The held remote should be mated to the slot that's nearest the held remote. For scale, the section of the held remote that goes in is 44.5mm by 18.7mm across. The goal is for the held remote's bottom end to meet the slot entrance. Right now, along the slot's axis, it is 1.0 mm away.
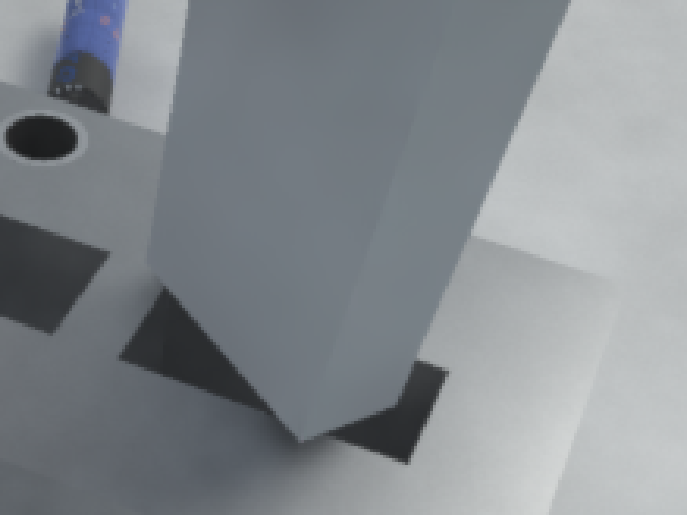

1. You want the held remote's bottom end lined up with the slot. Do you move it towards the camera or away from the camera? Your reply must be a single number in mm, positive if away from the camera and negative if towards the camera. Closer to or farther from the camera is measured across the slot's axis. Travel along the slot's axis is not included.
-4.4
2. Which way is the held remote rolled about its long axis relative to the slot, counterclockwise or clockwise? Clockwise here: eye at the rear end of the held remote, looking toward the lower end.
Clockwise
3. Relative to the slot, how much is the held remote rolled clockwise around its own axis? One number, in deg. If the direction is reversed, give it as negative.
35
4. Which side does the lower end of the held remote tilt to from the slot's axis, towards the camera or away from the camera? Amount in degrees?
Towards, 1°
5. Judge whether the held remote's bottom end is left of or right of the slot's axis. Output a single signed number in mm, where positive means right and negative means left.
-4.0
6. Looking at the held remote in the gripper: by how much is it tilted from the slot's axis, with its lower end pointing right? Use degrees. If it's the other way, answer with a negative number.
-3
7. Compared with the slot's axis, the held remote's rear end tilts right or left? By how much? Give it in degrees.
Right, 3°
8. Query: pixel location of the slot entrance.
[284, 364]
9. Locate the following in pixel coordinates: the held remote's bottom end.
[265, 336]
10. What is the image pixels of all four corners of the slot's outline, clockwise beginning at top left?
[172, 274], [449, 370], [408, 465], [117, 359]
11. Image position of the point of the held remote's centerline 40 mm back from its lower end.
[335, 93]
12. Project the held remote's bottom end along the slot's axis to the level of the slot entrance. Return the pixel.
[264, 341]
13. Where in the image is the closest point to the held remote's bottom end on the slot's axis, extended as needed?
[285, 360]
